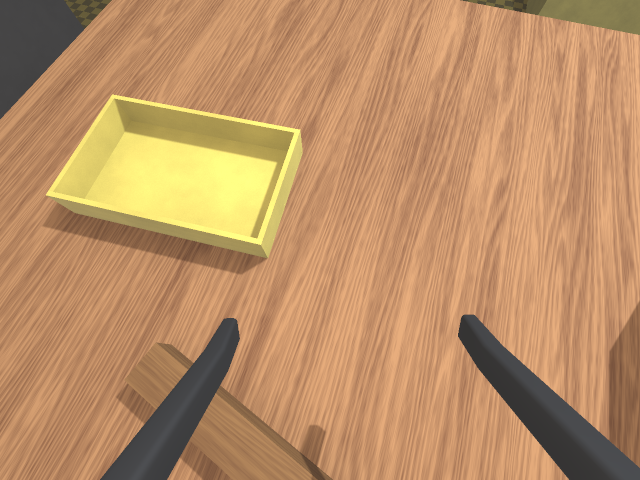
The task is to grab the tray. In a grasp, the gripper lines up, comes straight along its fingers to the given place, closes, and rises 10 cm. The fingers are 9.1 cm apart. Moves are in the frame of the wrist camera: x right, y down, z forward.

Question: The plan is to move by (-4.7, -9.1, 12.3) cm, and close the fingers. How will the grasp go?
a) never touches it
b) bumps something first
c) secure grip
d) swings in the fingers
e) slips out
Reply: c
